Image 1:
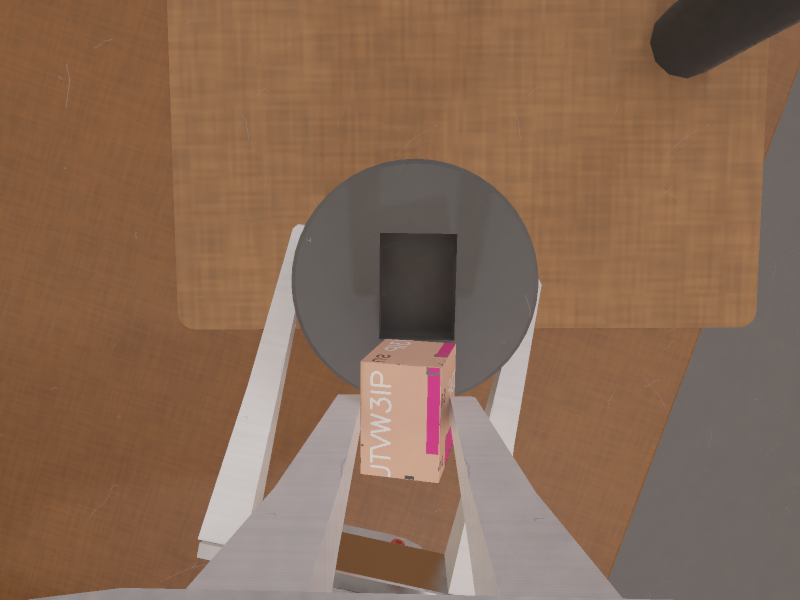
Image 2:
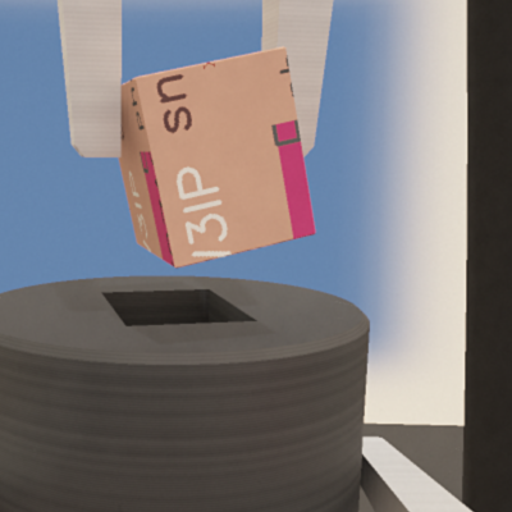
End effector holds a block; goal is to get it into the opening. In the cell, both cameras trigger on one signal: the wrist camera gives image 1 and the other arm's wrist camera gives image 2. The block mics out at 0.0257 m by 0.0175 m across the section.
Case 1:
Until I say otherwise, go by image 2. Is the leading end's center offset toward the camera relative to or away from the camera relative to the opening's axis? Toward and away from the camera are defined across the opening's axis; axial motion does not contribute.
toward
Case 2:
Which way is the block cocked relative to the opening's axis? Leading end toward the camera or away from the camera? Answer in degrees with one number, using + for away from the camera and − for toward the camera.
3
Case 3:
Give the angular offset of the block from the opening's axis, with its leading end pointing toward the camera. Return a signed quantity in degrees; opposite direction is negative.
-3
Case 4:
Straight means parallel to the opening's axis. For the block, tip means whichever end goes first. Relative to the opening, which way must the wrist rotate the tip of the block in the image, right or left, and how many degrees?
Left, 12 degrees
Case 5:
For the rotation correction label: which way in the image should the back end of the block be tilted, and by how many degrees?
Right, 12°
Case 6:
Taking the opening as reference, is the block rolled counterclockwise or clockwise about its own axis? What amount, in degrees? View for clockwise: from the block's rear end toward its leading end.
0°
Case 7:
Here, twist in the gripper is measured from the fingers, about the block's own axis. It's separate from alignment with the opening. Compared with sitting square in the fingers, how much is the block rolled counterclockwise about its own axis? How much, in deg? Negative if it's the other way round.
0
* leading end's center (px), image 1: (419, 391)
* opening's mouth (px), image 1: (417, 287)
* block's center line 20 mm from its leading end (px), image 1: (401, 419)
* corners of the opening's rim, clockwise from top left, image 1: (379, 232), (457, 233), (454, 340), (379, 339)
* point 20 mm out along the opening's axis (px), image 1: (418, 300)
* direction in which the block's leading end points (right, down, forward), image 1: [0.23, -0.16, 0.96]
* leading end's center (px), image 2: (217, 239)
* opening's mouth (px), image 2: (172, 305)
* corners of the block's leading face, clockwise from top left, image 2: (137, 244), (249, 217), (316, 234), (175, 268)
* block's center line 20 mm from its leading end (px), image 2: (187, 85)
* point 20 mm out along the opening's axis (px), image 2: (173, 182)
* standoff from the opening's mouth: 13 mm
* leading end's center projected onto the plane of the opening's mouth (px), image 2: (215, 338)
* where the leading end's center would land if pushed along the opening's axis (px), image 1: (418, 375)
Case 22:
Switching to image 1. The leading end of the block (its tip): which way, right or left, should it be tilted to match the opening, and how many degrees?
Left, 12°
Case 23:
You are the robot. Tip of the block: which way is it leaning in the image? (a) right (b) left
a
